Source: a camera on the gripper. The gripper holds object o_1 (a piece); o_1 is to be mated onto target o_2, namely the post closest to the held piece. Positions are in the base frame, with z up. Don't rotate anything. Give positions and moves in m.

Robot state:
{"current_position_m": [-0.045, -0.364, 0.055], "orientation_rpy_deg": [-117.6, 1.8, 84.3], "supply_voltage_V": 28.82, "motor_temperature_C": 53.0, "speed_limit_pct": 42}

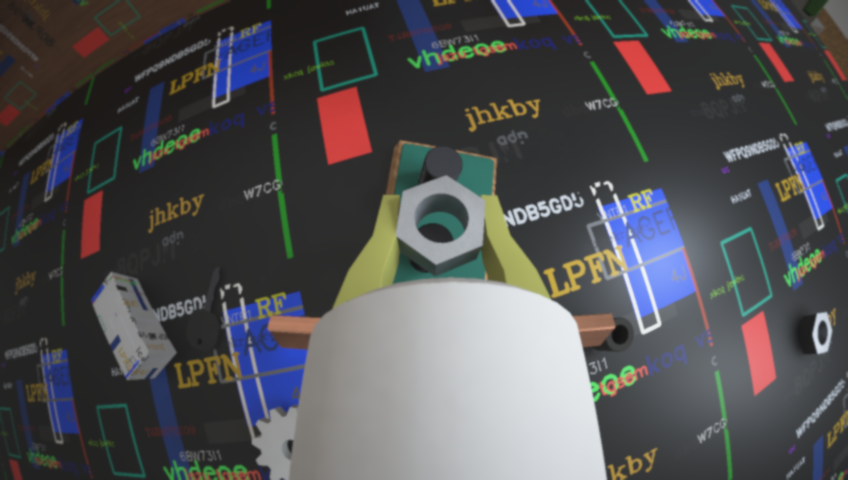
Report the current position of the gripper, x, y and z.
[-0.045, -0.364, 0.055]
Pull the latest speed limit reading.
42%
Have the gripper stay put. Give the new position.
[-0.045, -0.364, 0.055]
